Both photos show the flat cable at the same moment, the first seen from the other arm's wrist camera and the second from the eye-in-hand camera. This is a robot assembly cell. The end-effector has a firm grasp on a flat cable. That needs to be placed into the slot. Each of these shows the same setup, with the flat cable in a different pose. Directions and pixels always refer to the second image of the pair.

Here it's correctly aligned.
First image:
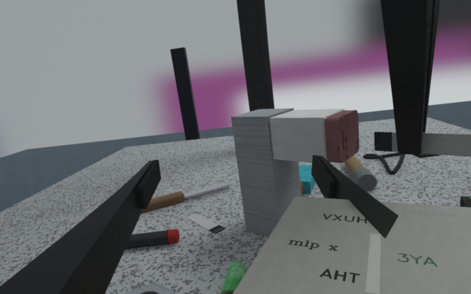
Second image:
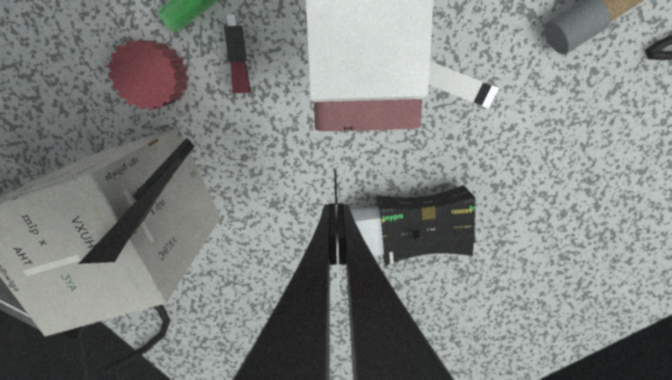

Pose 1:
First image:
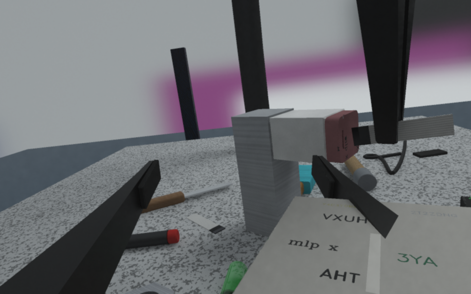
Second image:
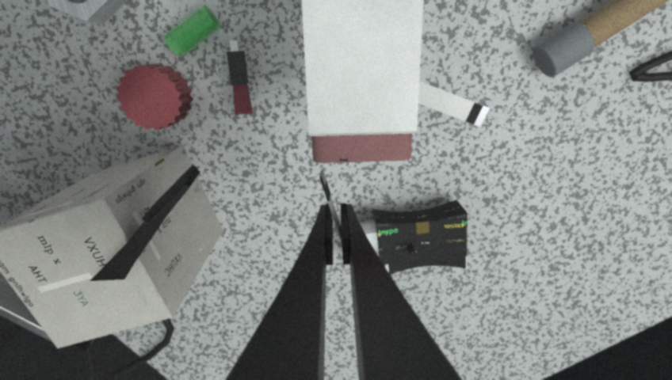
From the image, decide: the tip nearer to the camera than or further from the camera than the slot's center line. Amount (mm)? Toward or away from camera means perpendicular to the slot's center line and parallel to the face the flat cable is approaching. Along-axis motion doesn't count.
Nearer, 3.2 mm

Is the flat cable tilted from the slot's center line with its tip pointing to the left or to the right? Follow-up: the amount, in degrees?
Left, 15°

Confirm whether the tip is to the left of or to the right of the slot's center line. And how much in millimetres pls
Left, 3.9 mm

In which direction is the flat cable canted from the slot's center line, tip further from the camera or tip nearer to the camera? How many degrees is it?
Further, 7°
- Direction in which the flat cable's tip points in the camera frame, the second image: [-0.29, -0.92, -0.25]
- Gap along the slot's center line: 8.0 mm

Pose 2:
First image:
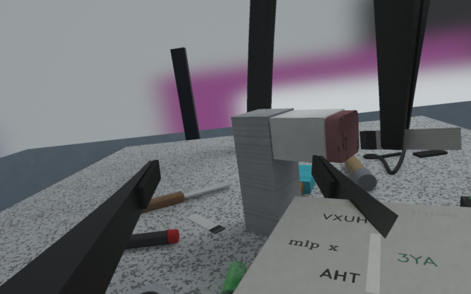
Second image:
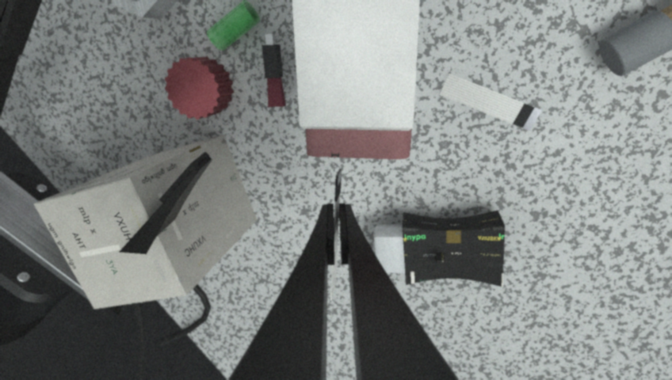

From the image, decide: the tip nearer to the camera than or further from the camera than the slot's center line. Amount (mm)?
Nearer, 0.1 mm

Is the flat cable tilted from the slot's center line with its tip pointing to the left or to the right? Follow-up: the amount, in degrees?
Right, 4°

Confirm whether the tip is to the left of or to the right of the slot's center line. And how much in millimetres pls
Right, 2.3 mm

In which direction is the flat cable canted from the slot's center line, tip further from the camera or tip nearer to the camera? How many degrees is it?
Further, 4°
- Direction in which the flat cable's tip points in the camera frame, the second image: [0.04, -0.95, -0.30]
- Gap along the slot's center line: 10.6 mm

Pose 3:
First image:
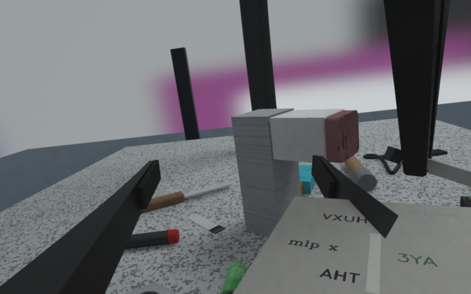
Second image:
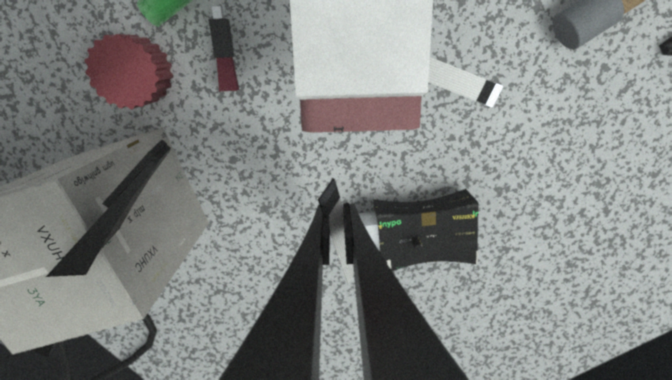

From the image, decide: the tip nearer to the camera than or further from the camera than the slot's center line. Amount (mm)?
Further, 6.8 mm

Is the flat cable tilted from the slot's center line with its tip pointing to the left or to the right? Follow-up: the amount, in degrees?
Left, 12°

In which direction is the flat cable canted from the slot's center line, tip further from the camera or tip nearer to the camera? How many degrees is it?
Nearer, 20°
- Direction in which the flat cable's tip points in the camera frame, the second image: [-0.22, -0.73, -0.64]
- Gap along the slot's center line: 26.1 mm

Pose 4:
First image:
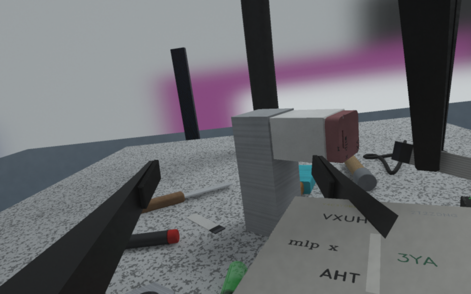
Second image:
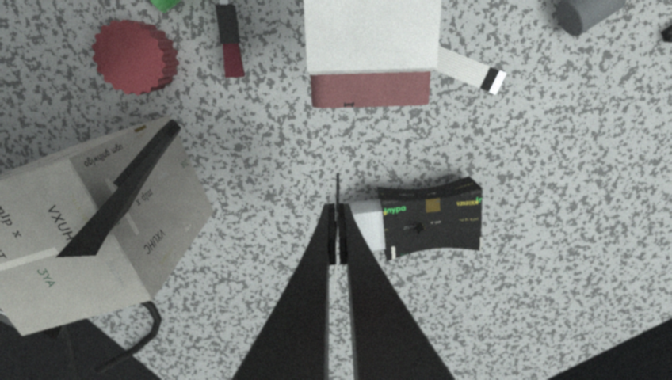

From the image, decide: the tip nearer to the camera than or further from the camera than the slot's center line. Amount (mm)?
Further, 5.4 mm

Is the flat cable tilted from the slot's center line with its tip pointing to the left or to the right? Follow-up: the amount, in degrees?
Right, 3°

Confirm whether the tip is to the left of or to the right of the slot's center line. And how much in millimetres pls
Right, 1.0 mm

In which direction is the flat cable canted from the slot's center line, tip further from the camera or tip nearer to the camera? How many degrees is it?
Nearer, 11°
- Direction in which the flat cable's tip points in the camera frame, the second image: [0.02, -0.85, -0.53]
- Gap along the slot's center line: 30.4 mm
